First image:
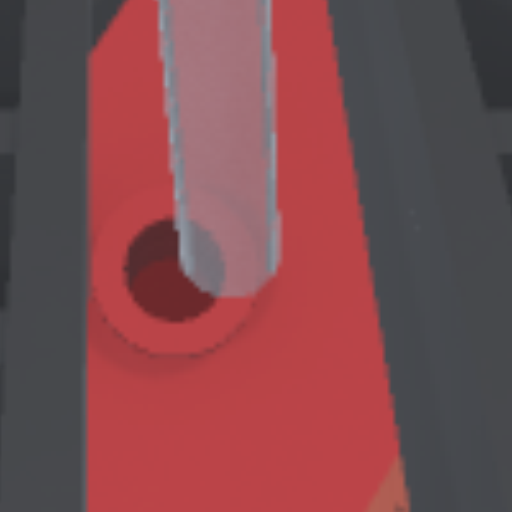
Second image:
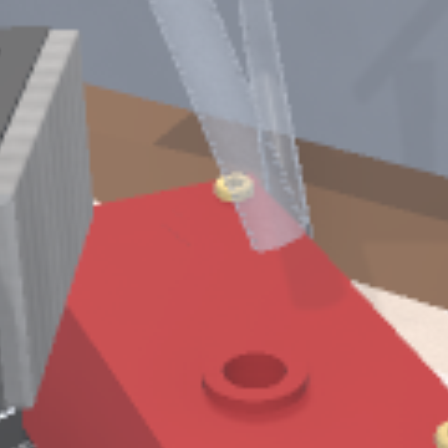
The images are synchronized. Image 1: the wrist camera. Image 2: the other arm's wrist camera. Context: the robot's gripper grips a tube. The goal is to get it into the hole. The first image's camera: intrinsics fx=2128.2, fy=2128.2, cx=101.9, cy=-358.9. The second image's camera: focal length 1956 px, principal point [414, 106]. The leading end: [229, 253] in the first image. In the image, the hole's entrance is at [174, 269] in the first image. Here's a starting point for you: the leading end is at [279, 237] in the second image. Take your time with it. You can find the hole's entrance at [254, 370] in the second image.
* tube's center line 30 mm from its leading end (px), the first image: [216, 39]
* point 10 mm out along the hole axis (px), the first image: [176, 255]
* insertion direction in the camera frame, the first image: [0.02, 0.40, 0.92]
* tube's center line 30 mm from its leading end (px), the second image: [203, 53]
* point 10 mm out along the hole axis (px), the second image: [255, 314]
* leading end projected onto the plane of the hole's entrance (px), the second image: [278, 359]
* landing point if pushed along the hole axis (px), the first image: [221, 284]
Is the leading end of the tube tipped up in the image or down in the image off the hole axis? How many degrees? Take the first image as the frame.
down, 24 deg
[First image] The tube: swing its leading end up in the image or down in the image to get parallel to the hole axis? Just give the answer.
up
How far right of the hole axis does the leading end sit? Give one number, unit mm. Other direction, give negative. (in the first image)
4.4
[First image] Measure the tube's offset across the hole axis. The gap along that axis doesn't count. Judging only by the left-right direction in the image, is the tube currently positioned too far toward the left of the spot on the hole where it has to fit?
No
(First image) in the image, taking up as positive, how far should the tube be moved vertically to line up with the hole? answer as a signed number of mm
+1.4 mm
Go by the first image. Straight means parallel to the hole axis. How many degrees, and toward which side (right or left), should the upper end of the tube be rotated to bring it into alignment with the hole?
3° to the right
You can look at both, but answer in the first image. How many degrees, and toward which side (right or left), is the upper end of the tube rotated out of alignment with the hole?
3° to the left
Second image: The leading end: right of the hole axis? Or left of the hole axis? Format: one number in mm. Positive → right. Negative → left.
3.5
